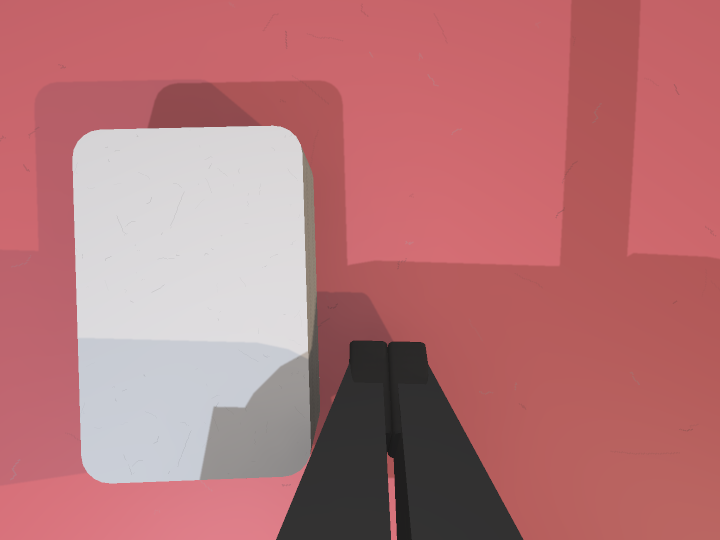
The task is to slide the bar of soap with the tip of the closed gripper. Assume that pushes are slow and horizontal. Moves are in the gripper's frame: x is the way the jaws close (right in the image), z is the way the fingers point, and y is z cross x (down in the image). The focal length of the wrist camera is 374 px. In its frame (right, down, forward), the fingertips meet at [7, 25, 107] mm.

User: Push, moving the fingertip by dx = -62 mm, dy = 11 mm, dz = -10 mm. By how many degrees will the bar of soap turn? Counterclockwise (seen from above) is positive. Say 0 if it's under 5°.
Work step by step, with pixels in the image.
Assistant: The push goes from [385, 356] to [168, 402].
In the image, it goes mostly left.
The center of mass is at [211, 299]. Projected to the push's height, it's at [217, 298].
The push's line passes below the center of mass.
Pushing left, below the center of mass, turns it clockwise.
Answer: -52
